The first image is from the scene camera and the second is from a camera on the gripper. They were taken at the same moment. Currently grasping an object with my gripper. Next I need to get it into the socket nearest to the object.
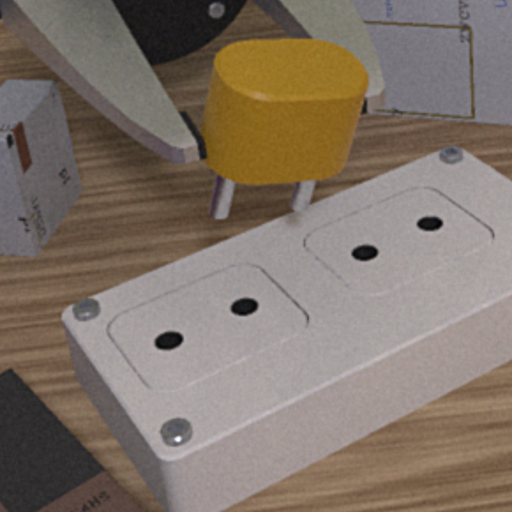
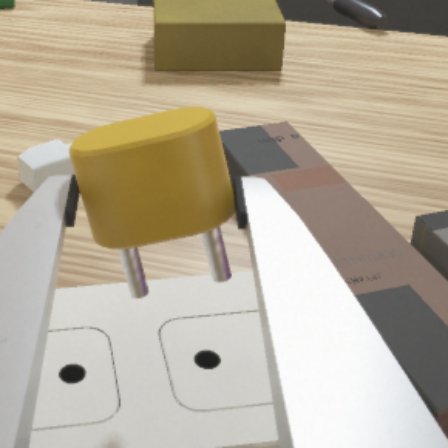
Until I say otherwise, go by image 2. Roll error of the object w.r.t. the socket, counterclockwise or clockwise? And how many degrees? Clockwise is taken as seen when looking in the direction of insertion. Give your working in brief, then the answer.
Across its tip, its midline runs from (131, 297) to (231, 277)
Matched to the socket, that would run from (132, 301) to (230, 273)
So it's rolled about 10° clockwise
Answer: Clockwise, 10°

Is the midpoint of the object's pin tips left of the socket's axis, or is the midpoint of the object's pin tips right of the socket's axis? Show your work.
Tip at (181, 287), socket at (245, 355)
Gap along the axis ≈ 23.1 mm
Pushed straight in, it lands at (179, 363)
Its miss has a component of 65.9 px left
Scale that way ≈ 4.18 px/mm
Offset = 65.9 / 4.18 = 15.8 mm
Answer: Left

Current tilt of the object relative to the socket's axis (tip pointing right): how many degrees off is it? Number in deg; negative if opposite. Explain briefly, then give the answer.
Tip at (181, 287)
30 mm back along its center line: (149, 165)
If it were straight, that would be at (184, 173)
The difference has a component of 36.9 px left
At about 4.7 px/mm, that's 36.9 / 4.7 = 7.9 mm
Its back end leans asin(7.9 / 30) = 15° that way, so its tip points right
Answer: 15

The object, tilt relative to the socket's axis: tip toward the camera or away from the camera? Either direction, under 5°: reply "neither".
Toward

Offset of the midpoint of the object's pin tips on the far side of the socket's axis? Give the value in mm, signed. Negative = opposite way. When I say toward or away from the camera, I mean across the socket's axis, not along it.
-4.7

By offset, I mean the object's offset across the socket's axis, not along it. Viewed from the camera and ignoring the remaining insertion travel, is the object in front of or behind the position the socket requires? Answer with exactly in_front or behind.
in_front
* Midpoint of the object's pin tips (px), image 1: (258, 210)
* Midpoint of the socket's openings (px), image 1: (207, 323)
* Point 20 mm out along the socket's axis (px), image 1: (194, 250)
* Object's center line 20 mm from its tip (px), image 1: (276, 138)
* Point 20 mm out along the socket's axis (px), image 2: (250, 290)
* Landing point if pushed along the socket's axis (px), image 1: (270, 294)

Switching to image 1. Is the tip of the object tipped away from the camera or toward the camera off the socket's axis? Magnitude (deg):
Away, 8°

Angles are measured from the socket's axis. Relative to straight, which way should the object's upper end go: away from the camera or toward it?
Its upper end should go away from the camera.
